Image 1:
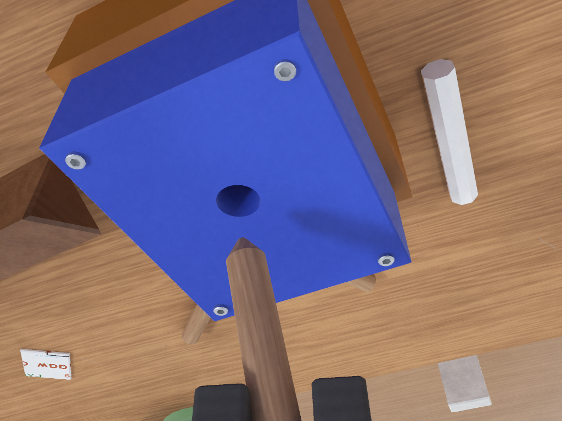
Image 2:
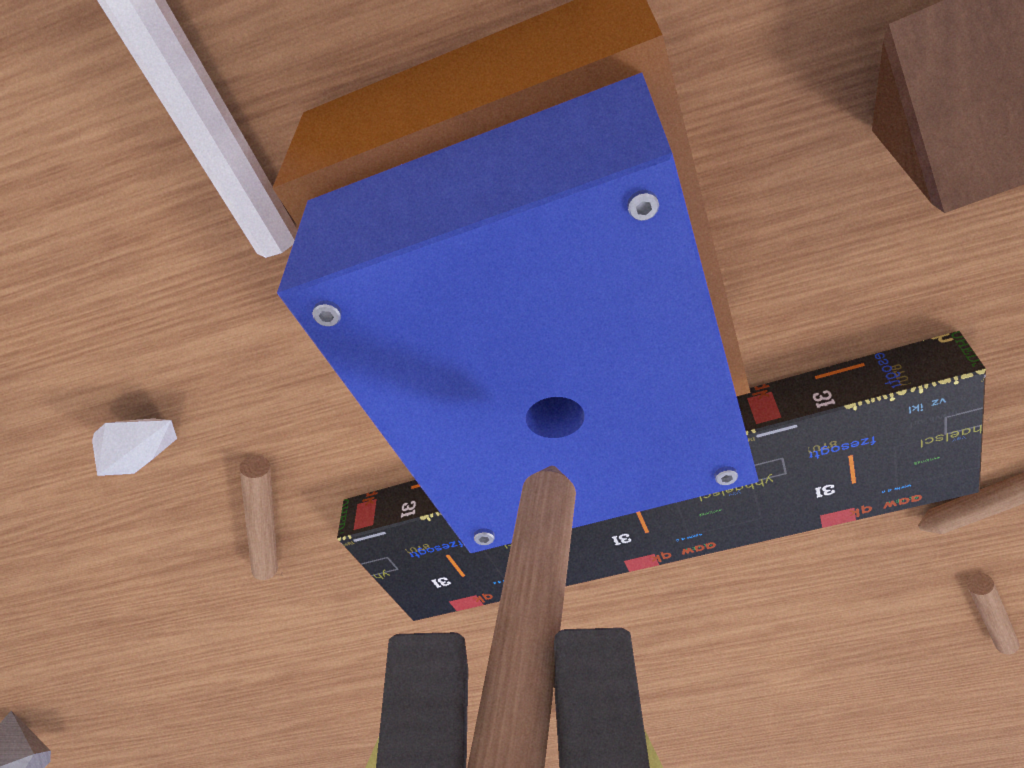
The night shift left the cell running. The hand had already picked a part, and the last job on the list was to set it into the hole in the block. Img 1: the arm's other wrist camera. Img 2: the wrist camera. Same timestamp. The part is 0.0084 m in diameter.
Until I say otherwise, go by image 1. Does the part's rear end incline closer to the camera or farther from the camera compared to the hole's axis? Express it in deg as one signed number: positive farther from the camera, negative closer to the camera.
6
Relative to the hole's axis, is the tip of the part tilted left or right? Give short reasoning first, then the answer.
Tip at (242, 240)
30 mm back along its center line: (267, 372)
If it were straight, that would be at (237, 366)
The difference has a component of 31.1 px right
At about 5.57 px/mm, that's 31.1 / 5.57 = 5.6 mm
Its rear end leans asin(5.6 / 30) = 11° that way, so its tip points left
=> left
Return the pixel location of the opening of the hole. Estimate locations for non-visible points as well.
(238, 201)
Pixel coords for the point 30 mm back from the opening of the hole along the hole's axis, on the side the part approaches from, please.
(232, 309)
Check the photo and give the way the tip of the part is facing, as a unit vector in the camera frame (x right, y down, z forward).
[-0.20, -0.77, 0.61]
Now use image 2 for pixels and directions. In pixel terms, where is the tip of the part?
(552, 470)
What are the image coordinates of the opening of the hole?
(555, 417)
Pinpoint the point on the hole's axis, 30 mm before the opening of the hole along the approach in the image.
(568, 566)
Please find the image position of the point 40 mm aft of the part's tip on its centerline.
(517, 691)
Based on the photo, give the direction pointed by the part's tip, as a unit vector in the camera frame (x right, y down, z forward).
[0.15, -0.57, 0.81]
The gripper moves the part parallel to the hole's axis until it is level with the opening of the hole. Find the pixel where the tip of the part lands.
(548, 417)
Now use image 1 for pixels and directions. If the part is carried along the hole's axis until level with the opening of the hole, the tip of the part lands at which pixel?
(243, 201)
